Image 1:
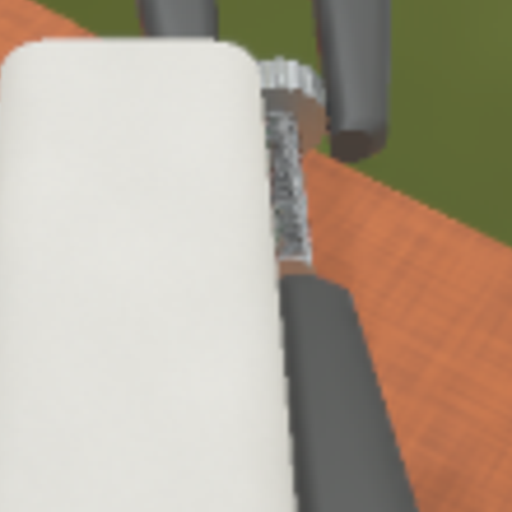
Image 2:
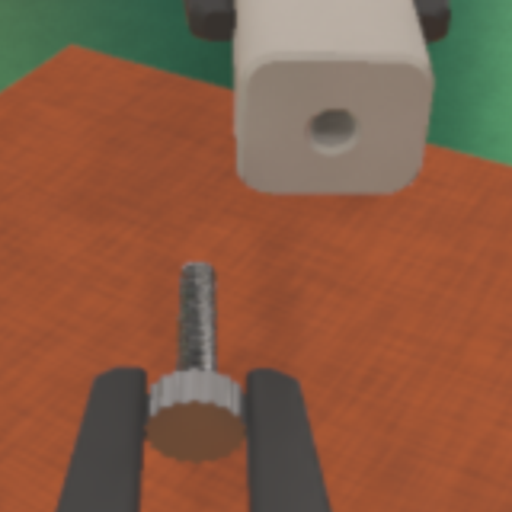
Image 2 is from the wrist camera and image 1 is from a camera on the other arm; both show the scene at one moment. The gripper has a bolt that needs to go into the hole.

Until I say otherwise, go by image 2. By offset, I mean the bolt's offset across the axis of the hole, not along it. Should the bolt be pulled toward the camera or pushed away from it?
pulled
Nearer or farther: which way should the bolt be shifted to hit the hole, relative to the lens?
Nearer
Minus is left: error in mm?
-18 mm
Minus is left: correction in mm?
18 mm
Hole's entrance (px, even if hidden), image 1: x=130, y=125
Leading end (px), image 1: x=290, y=273
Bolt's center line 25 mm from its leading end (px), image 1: x=275, y=111
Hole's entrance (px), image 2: x=333, y=131
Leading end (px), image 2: x=198, y=274
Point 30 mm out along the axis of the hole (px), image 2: x=355, y=302
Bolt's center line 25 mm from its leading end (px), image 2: x=195, y=416
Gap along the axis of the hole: 2 mm
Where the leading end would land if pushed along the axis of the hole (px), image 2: x=198, y=265
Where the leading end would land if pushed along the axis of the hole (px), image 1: x=291, y=285
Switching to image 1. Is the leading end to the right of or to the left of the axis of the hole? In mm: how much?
Right, 15 mm
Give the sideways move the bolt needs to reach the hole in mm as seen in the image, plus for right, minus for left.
-15 mm
